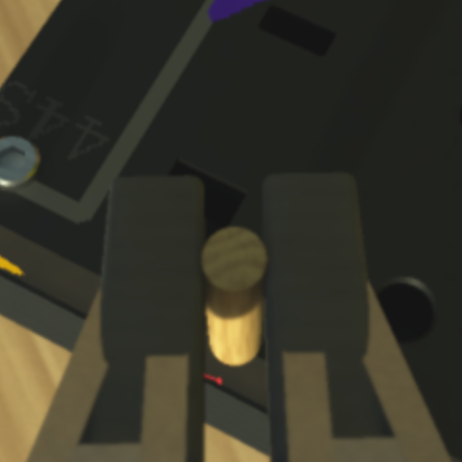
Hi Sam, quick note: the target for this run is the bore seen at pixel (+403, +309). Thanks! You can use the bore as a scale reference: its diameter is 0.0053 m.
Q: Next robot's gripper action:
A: Tilt the grasped rod's back end 9.9 degrees away from the viewer, pivoting on its tip. Move the grasped rod 14.2 mm to the right and 5.2 mm away from the viewer. Then slide it straight in.
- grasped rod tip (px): (235, 338)
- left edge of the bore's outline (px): (373, 306)
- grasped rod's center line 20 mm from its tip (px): (234, 292)
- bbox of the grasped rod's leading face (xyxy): [209, 313, 260, 365]
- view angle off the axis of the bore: 21.2 degrees
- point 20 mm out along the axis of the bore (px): (424, 216)
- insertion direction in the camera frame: [-0.01, 0.57, 0.82]
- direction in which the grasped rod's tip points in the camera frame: [-0.02, 0.42, 0.91]
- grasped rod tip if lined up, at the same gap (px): (405, 301)
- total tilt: 10.0 degrees
